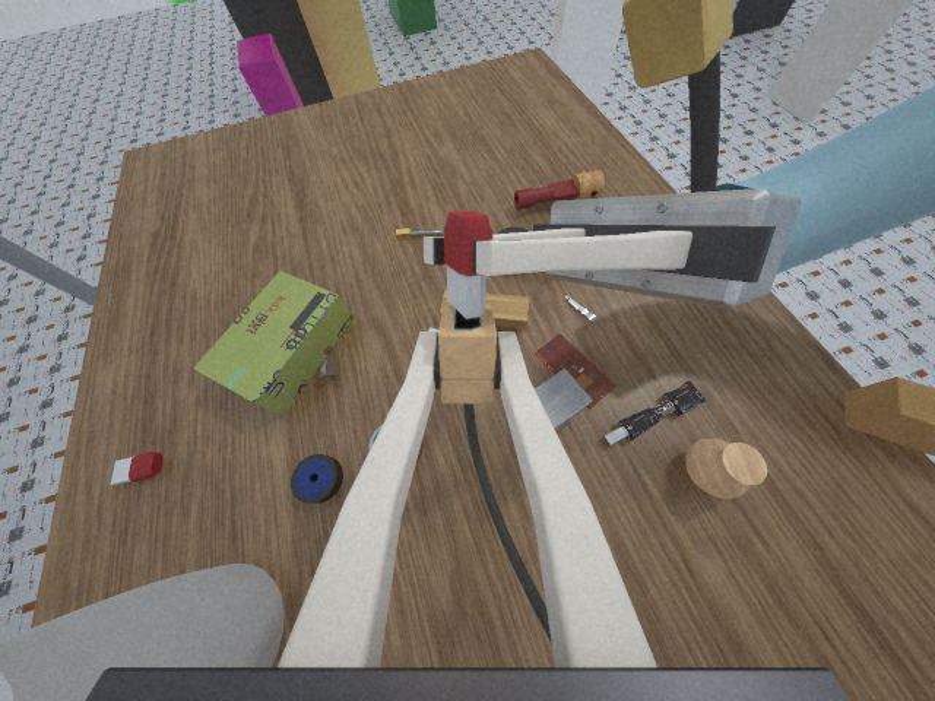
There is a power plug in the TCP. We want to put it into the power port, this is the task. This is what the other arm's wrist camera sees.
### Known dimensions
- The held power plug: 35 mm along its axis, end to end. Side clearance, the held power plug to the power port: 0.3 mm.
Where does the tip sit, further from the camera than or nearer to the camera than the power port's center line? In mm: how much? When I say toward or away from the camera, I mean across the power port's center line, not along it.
Further, 5.1 mm
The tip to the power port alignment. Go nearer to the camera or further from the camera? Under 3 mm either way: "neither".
Nearer
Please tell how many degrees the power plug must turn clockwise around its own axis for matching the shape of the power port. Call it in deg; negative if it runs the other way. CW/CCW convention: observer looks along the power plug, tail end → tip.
23
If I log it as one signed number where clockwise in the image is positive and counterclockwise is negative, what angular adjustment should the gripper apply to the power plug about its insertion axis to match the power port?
23°
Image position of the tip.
(466, 308)
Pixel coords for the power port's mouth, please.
(467, 318)
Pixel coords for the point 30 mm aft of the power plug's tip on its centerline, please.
(467, 229)
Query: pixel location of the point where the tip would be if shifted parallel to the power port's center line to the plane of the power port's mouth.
(466, 313)
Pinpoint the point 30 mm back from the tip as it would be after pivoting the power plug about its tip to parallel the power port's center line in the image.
(466, 228)
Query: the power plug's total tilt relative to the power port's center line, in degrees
1 degree
